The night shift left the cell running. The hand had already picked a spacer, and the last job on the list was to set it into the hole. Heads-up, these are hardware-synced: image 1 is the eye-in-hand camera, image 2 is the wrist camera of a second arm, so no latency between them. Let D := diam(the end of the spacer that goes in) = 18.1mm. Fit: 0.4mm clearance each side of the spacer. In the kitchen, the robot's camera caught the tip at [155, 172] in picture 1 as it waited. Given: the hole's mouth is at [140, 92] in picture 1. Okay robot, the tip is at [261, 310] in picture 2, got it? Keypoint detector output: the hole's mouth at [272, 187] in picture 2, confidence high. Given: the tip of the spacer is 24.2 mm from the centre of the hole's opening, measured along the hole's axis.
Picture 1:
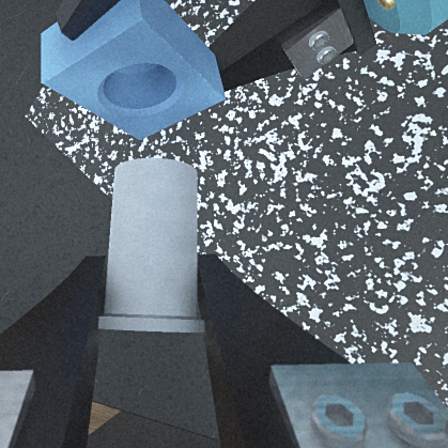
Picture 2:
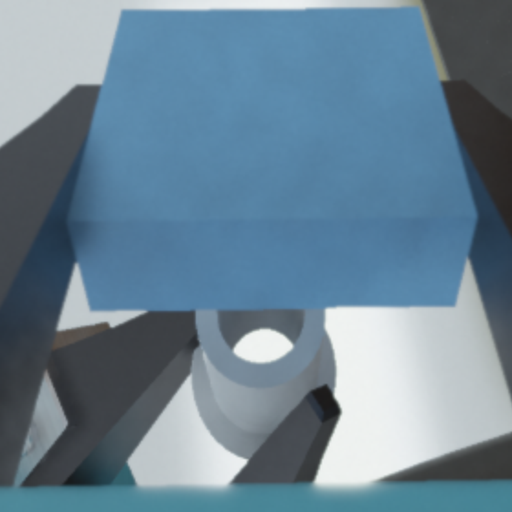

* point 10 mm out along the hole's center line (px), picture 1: [145, 125]
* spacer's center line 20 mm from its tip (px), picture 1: [152, 266]
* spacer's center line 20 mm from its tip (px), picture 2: [263, 351]
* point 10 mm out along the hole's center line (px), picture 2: [273, 235]
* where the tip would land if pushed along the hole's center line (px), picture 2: [258, 202]
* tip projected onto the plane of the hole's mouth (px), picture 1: [143, 85]

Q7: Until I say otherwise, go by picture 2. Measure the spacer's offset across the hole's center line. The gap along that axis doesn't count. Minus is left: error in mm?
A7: -1.8 mm

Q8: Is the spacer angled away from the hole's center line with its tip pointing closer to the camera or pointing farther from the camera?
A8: closer

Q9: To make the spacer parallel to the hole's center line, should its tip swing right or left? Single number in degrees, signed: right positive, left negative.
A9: 0

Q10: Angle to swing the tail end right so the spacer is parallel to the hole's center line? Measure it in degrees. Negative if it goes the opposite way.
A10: 0

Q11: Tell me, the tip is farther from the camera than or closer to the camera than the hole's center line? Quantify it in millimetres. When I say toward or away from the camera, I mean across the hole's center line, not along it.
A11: 2.1 mm closer

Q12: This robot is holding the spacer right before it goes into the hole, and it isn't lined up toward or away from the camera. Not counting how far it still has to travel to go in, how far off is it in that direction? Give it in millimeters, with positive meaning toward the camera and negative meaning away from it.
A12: +2.1 mm
